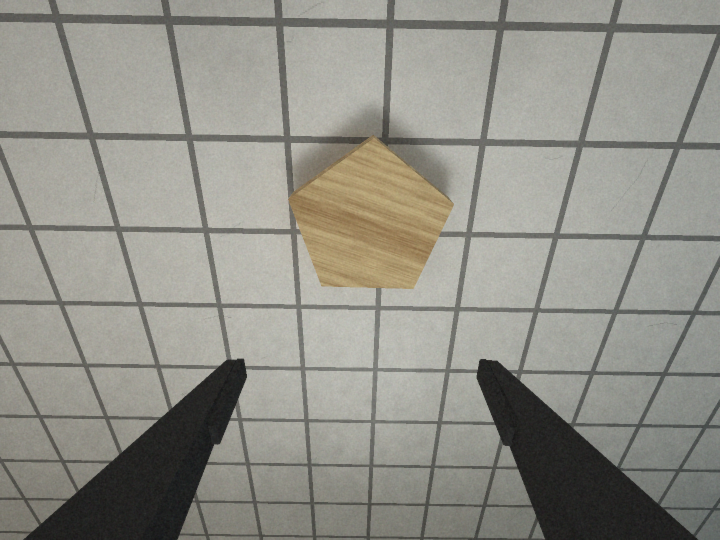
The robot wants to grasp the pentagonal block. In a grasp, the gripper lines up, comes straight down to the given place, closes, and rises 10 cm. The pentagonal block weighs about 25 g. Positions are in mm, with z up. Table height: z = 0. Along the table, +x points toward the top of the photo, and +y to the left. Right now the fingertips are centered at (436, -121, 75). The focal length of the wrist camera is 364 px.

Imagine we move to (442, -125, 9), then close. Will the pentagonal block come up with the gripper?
Yes
